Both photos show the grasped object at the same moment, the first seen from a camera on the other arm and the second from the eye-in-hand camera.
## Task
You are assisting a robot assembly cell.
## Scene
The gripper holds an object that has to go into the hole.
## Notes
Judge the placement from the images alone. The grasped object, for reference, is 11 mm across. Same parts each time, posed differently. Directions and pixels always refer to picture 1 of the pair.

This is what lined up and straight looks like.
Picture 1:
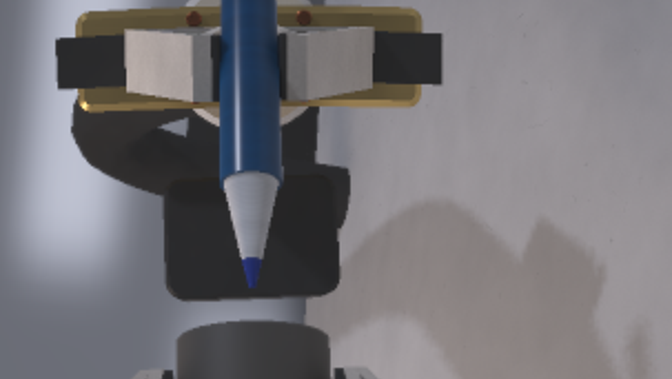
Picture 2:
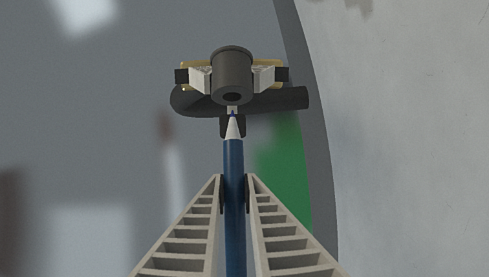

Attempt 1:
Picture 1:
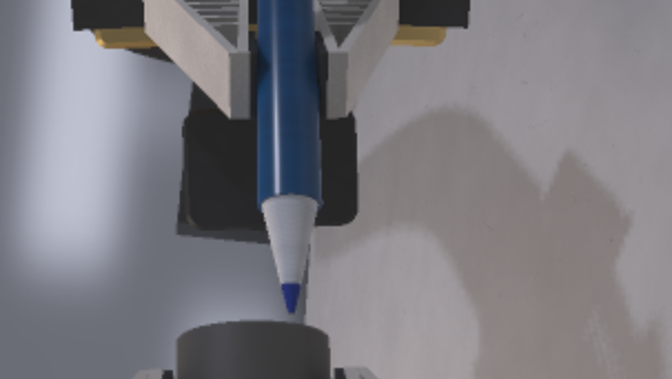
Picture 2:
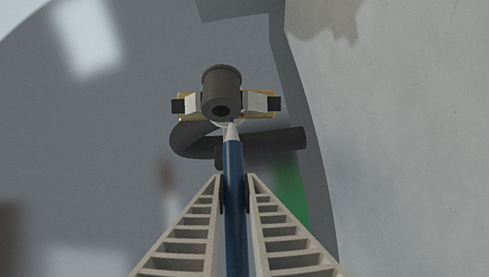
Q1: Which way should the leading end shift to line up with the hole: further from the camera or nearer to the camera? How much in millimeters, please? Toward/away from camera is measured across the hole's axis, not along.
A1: 1.3 mm further

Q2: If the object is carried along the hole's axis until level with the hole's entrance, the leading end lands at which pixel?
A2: (292,336)

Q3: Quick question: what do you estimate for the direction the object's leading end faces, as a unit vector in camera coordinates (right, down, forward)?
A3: [0.00, 0.96, -0.29]

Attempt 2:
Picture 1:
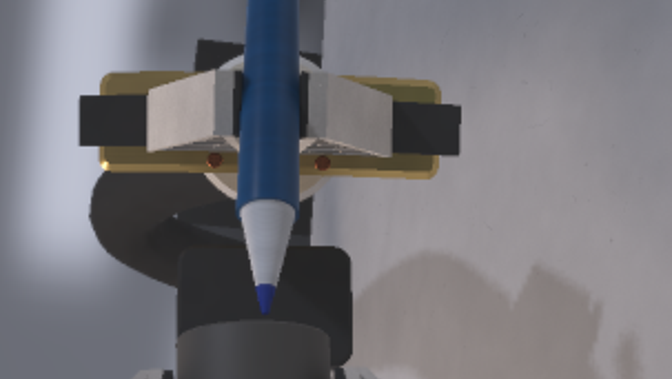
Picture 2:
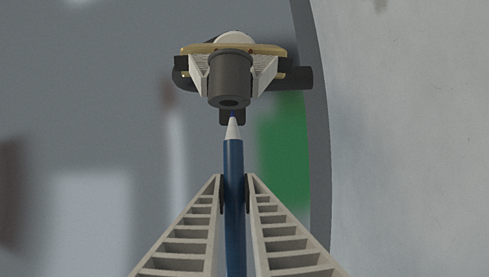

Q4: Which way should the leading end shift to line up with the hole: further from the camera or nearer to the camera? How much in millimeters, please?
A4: 1.3 mm further

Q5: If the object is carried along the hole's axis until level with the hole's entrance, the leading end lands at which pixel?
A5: (265,337)

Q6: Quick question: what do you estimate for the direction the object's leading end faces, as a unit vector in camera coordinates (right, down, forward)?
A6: [-0.03, 0.91, -0.42]
